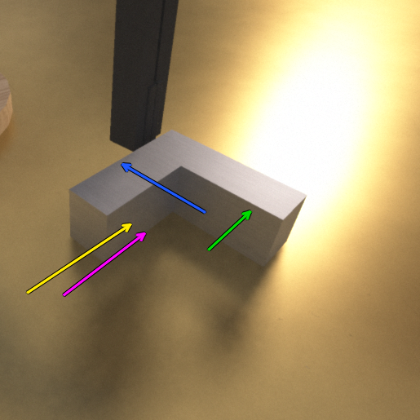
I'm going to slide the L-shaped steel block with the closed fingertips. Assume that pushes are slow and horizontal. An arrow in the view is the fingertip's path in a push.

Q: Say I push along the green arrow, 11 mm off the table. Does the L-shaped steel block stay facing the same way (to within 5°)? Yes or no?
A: No
